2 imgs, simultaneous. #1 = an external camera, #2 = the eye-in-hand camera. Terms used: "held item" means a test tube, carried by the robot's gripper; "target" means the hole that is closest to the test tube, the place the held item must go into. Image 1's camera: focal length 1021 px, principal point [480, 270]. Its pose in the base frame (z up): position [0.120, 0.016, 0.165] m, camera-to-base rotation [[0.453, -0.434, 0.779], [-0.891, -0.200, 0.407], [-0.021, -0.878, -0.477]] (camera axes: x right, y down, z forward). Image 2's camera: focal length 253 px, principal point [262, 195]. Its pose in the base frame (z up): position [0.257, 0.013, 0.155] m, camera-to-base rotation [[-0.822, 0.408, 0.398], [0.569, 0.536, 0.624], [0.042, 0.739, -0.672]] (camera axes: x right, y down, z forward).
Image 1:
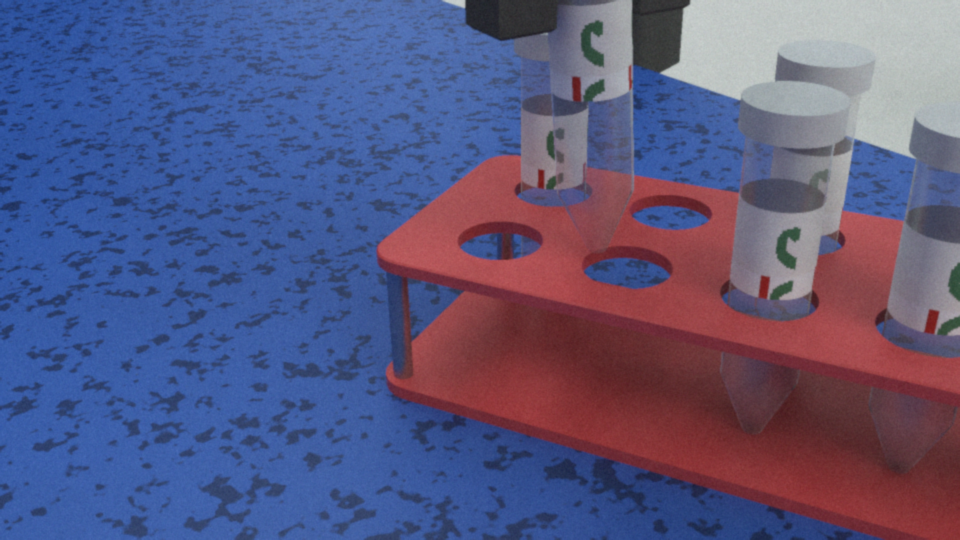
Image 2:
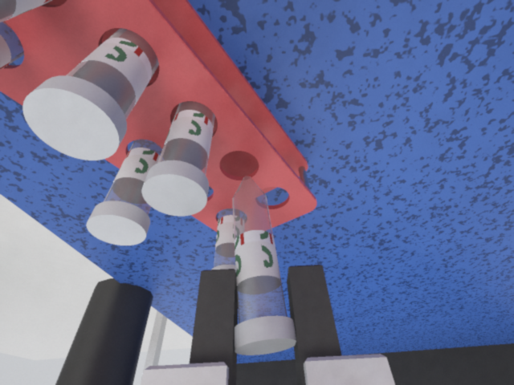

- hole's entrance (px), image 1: [627, 266]
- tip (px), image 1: [597, 248]
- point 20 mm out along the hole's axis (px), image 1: [631, 184]
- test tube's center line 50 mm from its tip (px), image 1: [589, 32]
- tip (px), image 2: [247, 178]
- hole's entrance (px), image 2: [239, 166]
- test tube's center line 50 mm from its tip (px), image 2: [257, 266]
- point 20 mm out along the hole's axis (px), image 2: [238, 195]
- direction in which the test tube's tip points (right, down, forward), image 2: [-0.12, -0.73, 0.67]
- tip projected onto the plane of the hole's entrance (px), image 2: [247, 175]
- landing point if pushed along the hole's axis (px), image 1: [596, 258]
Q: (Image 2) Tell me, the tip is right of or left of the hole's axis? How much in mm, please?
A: right, 4.1 mm
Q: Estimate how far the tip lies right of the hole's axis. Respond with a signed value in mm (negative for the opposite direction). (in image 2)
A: 4.1
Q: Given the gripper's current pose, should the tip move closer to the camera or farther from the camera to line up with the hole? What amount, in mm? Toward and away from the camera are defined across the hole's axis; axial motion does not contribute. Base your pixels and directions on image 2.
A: closer, 6.2 mm
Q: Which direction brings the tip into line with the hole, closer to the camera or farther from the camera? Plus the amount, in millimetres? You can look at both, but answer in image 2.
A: closer, 6.2 mm
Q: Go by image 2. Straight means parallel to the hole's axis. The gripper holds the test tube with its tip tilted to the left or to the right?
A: The tip is tilted to the left.
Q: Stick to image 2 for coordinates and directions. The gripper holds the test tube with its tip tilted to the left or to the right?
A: The tip is tilted to the left.
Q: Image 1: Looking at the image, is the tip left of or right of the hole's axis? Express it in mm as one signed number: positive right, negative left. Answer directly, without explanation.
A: -6.8
